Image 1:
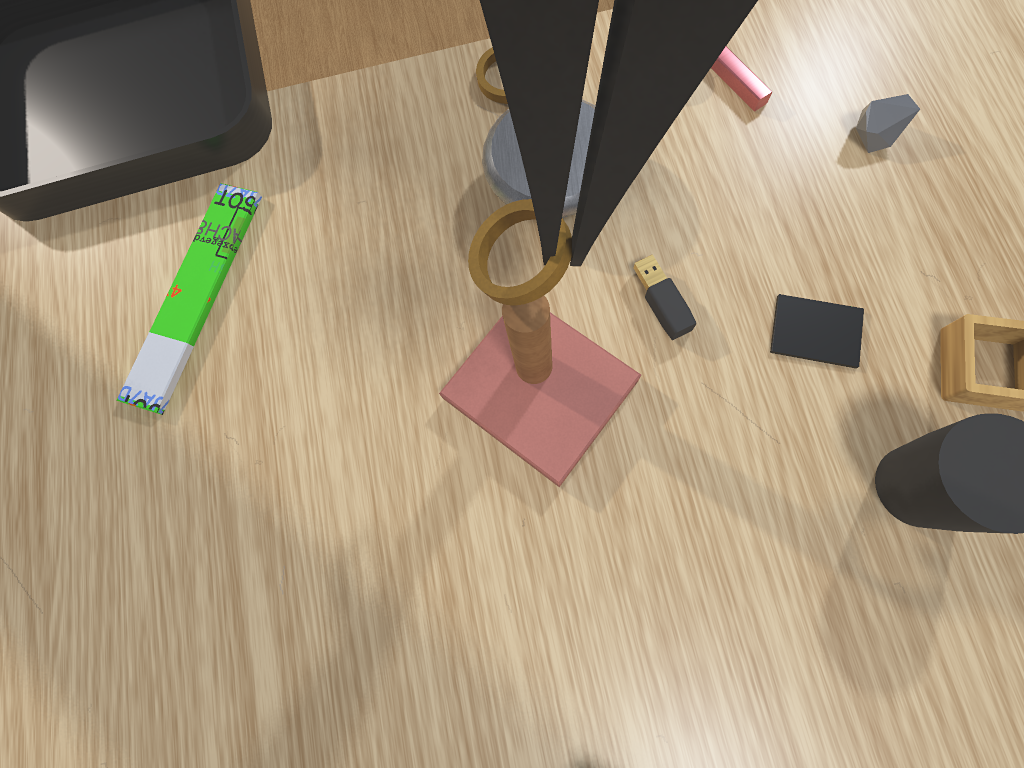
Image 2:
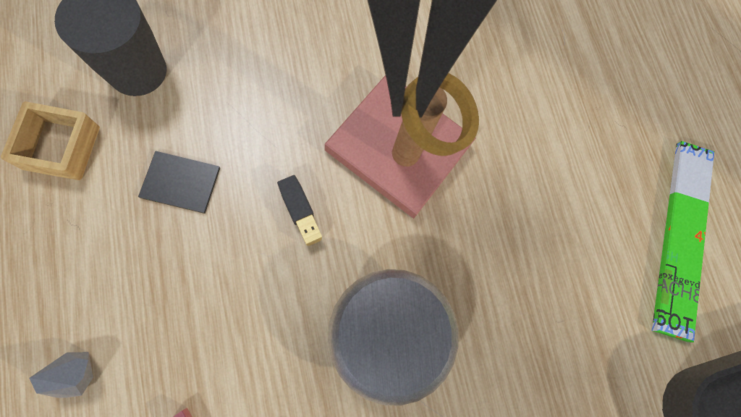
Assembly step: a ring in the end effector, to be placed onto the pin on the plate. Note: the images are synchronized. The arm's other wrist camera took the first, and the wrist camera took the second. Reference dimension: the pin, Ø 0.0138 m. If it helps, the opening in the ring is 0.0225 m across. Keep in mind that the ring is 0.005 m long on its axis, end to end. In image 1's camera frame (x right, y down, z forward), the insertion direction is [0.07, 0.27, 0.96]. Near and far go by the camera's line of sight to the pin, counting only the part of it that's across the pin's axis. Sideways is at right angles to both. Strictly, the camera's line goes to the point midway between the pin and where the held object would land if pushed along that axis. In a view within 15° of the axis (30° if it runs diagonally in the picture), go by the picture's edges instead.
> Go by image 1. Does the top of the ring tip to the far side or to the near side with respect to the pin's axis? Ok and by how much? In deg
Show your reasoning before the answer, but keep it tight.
Leading end at [523, 256]
10 mm back along its center line: [507, 239]
If it were straight, that would be at [521, 238]
The difference has a component of 2.7 px to the far side
At about 3.46 px/mm, that's 2.7 / 3.46 = 0.8 mm
Its top leans asin(0.8 / 10) = 5° that way, so its leading end points to the near side
So: Far side, 5 degrees

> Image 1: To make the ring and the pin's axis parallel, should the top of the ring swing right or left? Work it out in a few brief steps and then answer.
Leading end at [523, 256]
10 mm back along its center line: [507, 239]
If it were straight, that would be at [521, 238]
The difference has a component of 13.9 px left
At about 3.86 px/mm, that's 13.9 / 3.86 = 3.6 mm
Its top leans asin(3.6 / 10) = 21° that way, so its leading end points right
So: Right

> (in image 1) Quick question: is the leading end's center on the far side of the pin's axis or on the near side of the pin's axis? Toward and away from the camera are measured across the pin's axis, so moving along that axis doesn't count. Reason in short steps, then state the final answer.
Image 1: leading end at [523, 256], pin at [525, 309]
Image 2: leading end at [436, 116], pin at [429, 99]
Let g be the gap along the axis, d the offset away from image 1's camera, and s the offset to the right in image 1
s ≈ 1.4 mm
In image 1 it looks 14.4 mm out along the axis: 0.38 g + 0.92 d - 0.01 s = 14.4
In image 2 it looks -4.3 mm out along the axis: 0.5 g - 0.75 d - 0.43 s = -4.3
Solving: g = 9.9 mm, d = 11.6 mm
So: Far side

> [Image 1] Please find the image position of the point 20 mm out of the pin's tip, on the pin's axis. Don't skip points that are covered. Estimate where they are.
[521, 279]

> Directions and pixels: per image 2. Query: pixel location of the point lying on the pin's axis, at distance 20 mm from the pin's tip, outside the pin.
[441, 70]

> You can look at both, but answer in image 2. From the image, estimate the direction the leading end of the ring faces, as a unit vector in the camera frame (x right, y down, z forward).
[-0.45, 0.19, 0.87]

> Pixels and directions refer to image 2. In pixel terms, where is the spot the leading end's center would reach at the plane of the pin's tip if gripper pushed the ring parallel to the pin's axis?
[430, 127]

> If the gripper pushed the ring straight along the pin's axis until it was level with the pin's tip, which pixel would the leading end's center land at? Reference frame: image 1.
[525, 272]
